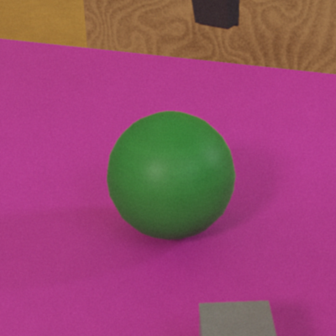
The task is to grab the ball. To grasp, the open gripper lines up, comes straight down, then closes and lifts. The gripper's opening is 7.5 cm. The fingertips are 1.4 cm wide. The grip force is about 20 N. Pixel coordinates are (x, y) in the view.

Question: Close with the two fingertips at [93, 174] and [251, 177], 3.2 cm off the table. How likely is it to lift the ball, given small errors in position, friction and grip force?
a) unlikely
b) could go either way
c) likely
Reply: c
